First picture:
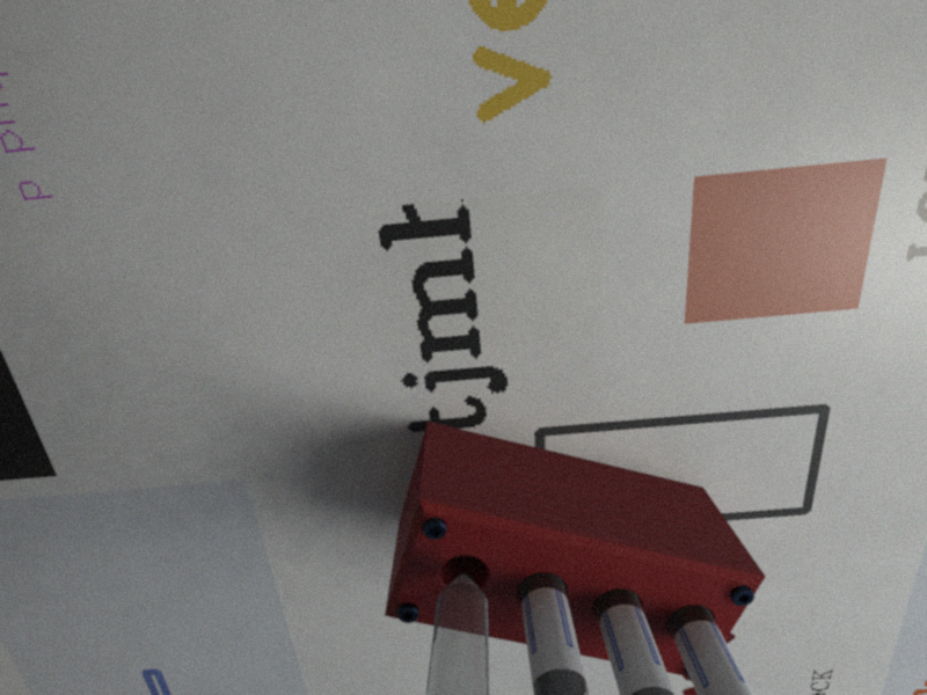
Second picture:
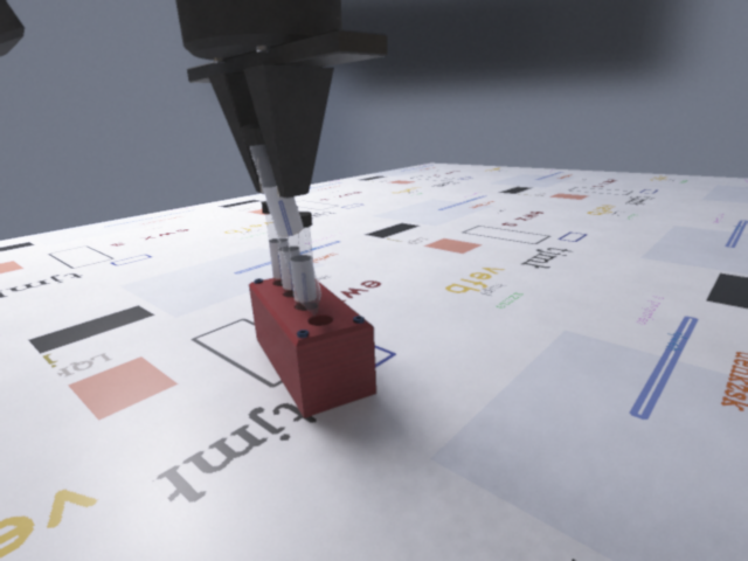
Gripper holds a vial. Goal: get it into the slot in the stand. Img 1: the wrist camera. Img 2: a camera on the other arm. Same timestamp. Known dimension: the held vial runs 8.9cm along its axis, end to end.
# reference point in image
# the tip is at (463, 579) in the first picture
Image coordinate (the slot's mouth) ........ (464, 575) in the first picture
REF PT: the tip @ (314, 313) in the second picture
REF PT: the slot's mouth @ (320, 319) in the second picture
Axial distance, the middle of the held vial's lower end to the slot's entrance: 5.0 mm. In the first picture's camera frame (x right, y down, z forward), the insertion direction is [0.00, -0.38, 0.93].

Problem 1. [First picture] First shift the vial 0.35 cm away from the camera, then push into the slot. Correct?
No. Tilt the vial's tail end 13 deg away from the camera, pivoting on its tip. Then make that move, and push it straight in.
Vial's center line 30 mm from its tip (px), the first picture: (459, 669)
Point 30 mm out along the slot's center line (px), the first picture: (466, 685)
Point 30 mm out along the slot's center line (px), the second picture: (315, 262)
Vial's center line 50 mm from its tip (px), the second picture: (286, 218)
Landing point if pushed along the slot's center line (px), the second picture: (315, 322)
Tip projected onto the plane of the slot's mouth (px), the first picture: (463, 564)

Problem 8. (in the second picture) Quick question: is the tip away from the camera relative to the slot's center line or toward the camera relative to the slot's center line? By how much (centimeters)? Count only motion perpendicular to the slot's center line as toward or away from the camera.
Toward, 0.23 cm

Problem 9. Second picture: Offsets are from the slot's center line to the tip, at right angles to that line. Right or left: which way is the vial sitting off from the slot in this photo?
left

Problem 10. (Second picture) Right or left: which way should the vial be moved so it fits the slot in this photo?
right
